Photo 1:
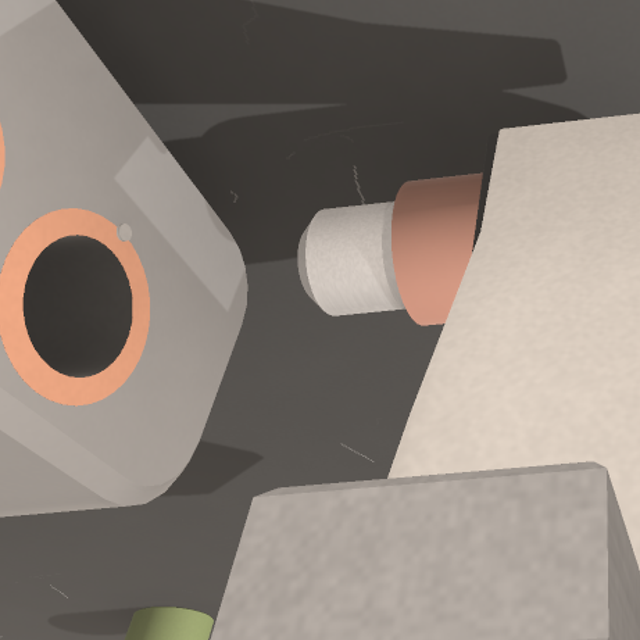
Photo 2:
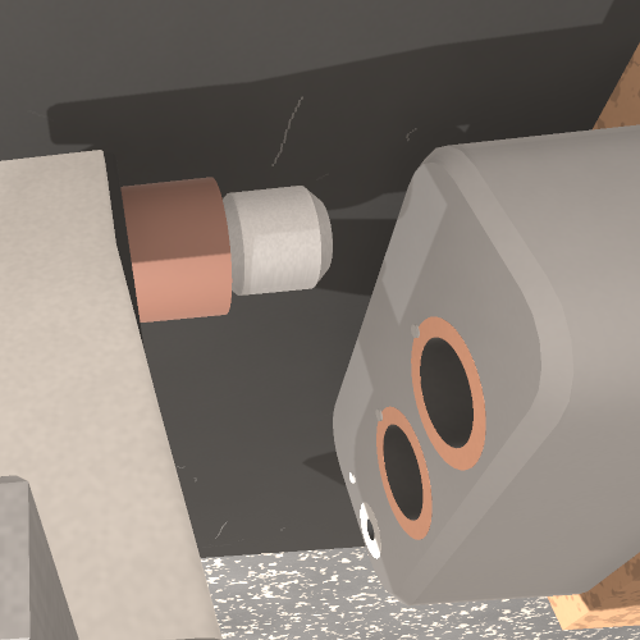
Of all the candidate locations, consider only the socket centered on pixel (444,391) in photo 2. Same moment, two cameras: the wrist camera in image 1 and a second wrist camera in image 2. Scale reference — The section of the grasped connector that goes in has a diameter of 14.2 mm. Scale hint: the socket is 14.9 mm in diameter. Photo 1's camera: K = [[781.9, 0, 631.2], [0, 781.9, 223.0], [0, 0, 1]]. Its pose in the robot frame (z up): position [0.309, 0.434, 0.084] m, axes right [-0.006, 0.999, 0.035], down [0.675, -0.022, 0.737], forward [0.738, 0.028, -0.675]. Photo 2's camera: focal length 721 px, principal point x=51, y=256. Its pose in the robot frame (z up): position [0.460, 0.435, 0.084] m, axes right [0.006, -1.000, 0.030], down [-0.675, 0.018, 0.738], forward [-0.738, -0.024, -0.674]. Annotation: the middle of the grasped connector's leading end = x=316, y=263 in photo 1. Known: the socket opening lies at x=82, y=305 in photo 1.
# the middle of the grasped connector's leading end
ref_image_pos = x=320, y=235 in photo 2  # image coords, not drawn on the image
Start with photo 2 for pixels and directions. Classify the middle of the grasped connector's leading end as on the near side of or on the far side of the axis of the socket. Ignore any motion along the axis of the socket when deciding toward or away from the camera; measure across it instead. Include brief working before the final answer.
Photo 2: tip at x=320, y=235, socket at x=444, y=391
Photo 1: tip at x=316, y=263, socket at x=82, y=305
Let g be the gap along the axis, d the offset away from photo 2's camera, and s the offset downward in photo 2
s ≈ -22.7 mm
In photo 2 it looks 11.1 mm out along the axis: 0.92 g + 0.39 d + 0.04 s = 11.1
In photo 1 it looks -2.3 mm across the axis (down is positive): -0.97 d + 0.24 s = -2.3
Solving: g = 14.4 mm, d = -3.2 mm
Answer: near side

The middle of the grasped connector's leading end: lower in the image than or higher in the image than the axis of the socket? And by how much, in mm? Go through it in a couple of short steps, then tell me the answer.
Tip at x=320, y=235, socket at x=444, y=391
Gap along the axis ≈ 14.5 mm
Pushed straight in, it lands at x=429, y=224
Its miss has a component of 168.4 px toward the top of the picture
Scale that way ≈ 7.42 px/mm
Offset = 168.4 / 7.42 = 22.7 mm
Answer: 22.7 mm higher

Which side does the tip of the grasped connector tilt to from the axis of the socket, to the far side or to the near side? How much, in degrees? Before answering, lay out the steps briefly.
If it were straight, the grasped connector would be seen about 73° from end-on
It's seen about 73° from end-on
Its tail end leans 73 - 73 = 0°
Answer: 0°

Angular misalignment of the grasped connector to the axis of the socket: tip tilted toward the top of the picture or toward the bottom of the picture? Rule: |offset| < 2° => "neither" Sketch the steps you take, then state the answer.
Tip at x=320, y=235
20 mm back along its center line: x=174, y=250
If it were straight, that would be at x=174, y=250
The difference has a component of 0.0 px toward the top of the picture
At about 7.15 px/mm, that's 0.0 / 7.15 = 0.0 mm
Its tail end leans asin(0.0 / 20) = 0° that way
Answer: neither
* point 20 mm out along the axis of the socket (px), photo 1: x=266, y=286
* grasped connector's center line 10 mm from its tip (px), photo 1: x=389, y=256
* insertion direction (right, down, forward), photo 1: [-0.99, 0.10, 0.06]
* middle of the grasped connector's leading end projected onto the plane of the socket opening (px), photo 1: x=211, y=274

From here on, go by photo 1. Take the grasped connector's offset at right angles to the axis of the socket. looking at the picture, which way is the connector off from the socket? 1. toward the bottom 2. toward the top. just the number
2

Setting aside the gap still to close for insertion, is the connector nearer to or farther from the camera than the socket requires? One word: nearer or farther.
farther
